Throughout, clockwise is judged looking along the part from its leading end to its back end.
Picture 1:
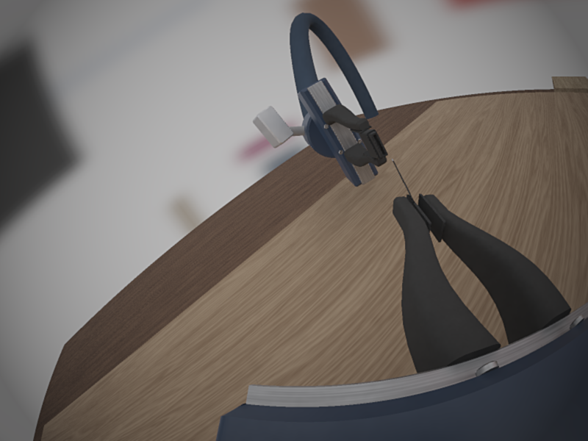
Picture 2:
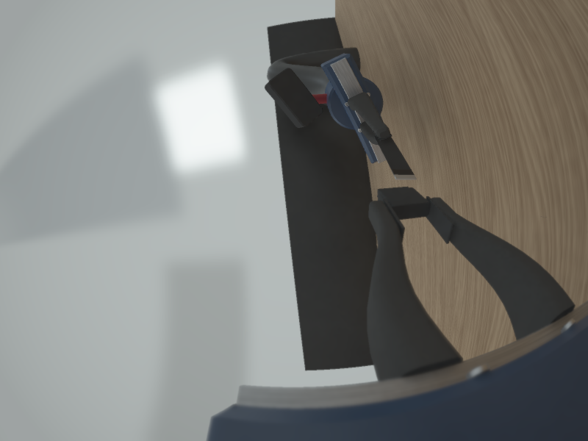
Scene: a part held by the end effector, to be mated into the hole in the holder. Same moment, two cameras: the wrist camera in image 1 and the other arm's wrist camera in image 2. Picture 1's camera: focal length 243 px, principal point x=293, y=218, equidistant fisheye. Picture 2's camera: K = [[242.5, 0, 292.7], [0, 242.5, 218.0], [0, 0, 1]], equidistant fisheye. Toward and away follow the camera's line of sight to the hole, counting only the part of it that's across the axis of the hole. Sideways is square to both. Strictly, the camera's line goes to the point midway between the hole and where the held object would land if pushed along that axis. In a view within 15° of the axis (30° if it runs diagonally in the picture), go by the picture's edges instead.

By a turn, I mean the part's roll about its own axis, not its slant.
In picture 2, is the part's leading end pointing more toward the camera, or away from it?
toward
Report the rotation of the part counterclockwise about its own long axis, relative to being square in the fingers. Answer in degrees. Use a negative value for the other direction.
-27.9
